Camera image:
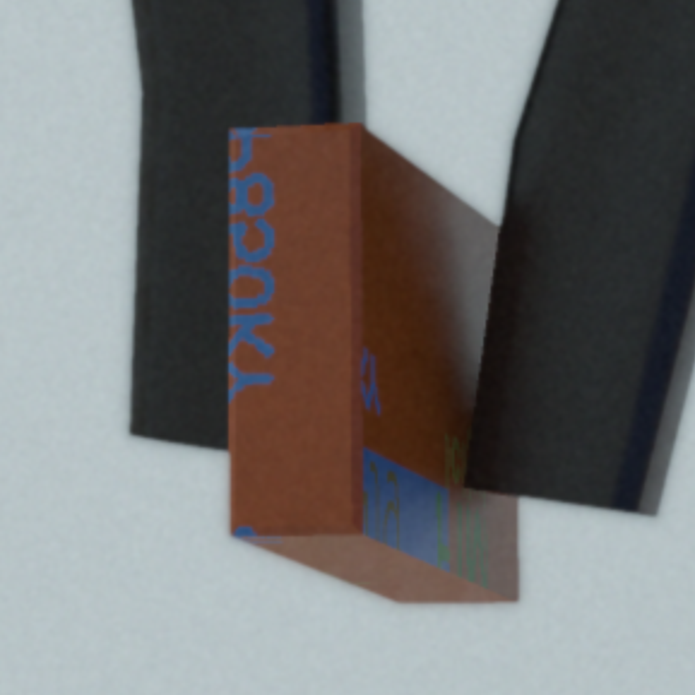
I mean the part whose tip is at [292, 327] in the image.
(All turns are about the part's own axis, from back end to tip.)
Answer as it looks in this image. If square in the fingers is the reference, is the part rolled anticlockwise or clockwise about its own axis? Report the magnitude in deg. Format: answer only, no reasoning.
Anticlockwise, 9.3 deg
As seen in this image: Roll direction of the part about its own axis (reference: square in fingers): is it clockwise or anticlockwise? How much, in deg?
Anticlockwise, 9.3 deg
